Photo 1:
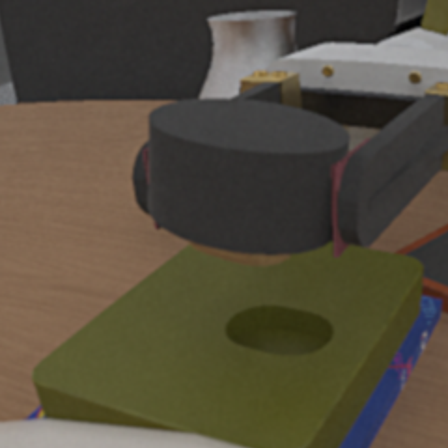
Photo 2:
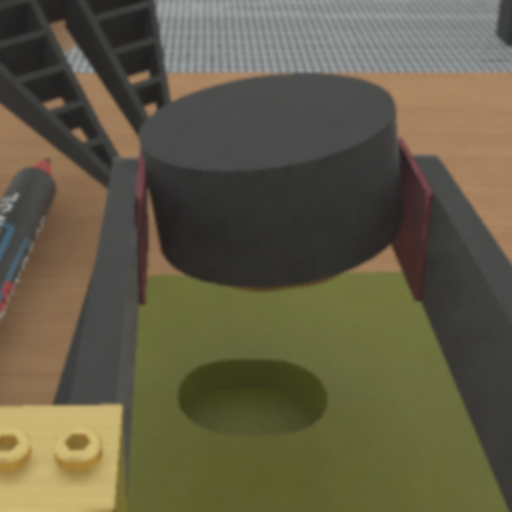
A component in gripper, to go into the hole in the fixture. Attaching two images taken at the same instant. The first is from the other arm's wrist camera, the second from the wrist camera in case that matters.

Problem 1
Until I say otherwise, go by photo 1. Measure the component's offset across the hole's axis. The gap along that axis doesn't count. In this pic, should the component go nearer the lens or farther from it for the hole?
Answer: Farther

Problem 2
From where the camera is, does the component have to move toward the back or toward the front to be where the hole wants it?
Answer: back

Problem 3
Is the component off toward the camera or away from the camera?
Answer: toward the camera

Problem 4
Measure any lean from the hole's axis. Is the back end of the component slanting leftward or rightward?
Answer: It slants rightward.

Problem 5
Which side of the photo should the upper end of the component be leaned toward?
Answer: The left.

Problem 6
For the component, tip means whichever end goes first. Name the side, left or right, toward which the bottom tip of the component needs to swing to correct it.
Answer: right

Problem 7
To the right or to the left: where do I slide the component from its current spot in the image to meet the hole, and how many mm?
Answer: To the right, 9.1 mm

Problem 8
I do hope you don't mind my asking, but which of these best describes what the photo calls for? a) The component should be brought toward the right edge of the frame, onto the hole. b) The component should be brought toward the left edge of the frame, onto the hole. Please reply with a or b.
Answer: a

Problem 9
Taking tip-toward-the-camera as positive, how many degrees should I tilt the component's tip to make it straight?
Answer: 2.6 degrees
